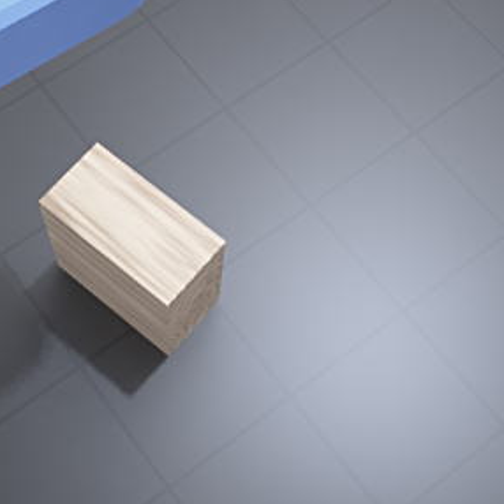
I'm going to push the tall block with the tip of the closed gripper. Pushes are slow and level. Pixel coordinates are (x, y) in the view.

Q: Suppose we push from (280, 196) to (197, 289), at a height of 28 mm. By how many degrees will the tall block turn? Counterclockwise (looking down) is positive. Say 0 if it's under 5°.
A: -32
